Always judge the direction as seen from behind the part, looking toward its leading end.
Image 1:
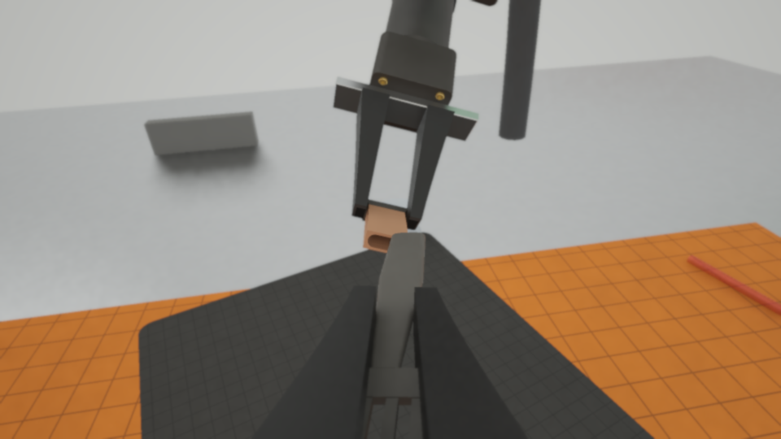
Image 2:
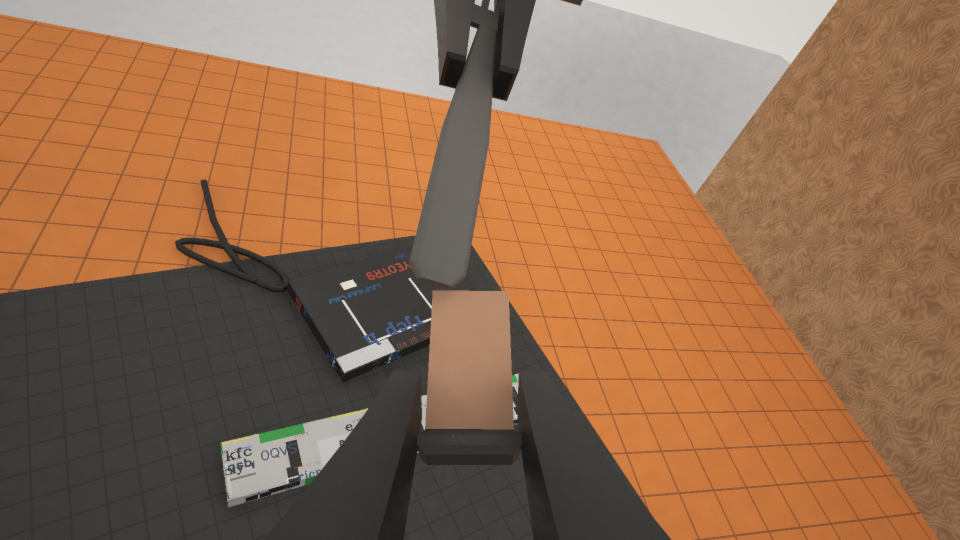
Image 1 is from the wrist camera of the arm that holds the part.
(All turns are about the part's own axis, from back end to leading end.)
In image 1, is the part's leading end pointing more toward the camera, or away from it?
Away
